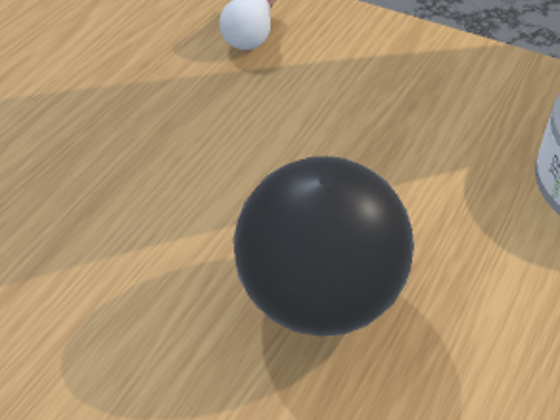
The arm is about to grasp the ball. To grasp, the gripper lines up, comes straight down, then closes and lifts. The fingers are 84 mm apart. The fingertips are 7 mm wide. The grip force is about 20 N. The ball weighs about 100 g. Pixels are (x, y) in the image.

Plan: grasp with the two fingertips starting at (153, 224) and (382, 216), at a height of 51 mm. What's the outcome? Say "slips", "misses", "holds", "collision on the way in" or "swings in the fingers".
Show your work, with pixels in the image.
Way in: a finger hits the ball at (386, 198).
Answer: collision on the way in
